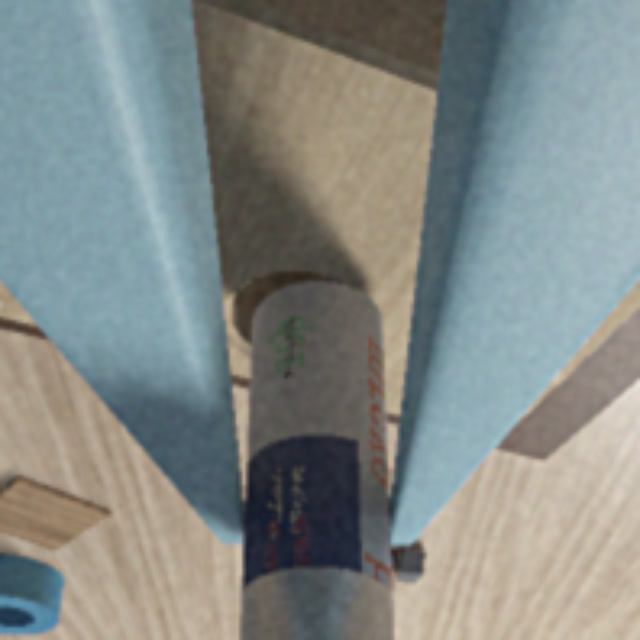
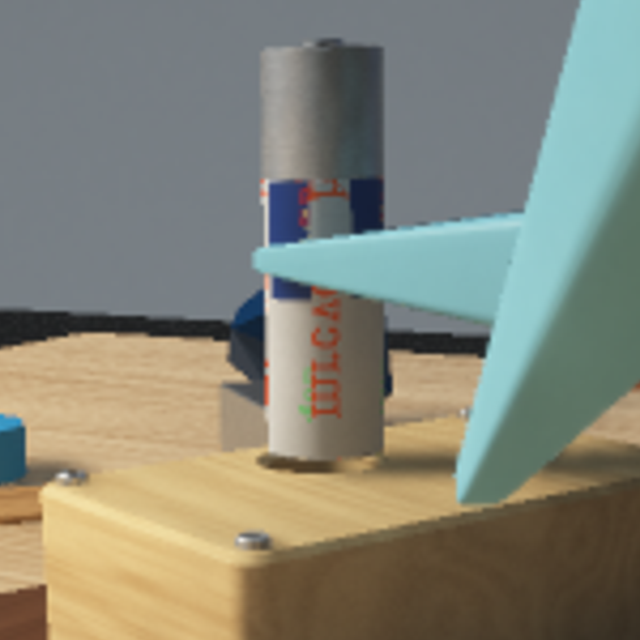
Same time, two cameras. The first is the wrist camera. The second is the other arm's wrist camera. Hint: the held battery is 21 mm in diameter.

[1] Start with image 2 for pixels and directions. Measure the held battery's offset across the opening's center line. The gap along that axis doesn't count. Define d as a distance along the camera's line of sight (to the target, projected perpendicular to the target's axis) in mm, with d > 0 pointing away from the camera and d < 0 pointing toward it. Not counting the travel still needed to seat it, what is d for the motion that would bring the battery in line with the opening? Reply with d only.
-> 4.7
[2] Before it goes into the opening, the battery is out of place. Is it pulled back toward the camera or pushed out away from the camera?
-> Pulled back
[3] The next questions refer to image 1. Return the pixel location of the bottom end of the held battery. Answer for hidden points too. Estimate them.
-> (317, 324)
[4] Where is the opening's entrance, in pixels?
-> (295, 323)
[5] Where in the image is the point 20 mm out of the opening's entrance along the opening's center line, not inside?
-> (294, 425)
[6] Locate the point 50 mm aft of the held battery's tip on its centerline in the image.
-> (317, 611)
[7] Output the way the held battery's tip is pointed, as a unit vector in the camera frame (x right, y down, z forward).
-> [0.00, -0.89, 0.45]
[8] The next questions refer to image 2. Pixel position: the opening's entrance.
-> (322, 459)
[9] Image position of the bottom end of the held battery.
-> (326, 450)
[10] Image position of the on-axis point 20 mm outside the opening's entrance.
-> (320, 351)
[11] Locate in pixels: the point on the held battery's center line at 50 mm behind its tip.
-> (323, 167)
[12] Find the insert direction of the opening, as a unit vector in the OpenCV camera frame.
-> [0.03, 0.97, 0.23]
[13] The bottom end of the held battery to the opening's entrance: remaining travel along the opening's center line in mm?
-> 2.7 mm
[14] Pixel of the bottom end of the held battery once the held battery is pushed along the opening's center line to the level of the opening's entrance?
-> (326, 464)
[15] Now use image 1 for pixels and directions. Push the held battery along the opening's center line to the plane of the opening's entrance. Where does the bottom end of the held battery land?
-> (317, 311)
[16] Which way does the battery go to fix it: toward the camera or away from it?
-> Away from the camera, 3.1 mm.
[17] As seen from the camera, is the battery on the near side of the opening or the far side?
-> near
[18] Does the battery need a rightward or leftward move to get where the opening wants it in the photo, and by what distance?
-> Leftward, 3.6 mm
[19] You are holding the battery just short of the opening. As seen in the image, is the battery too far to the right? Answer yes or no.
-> Yes
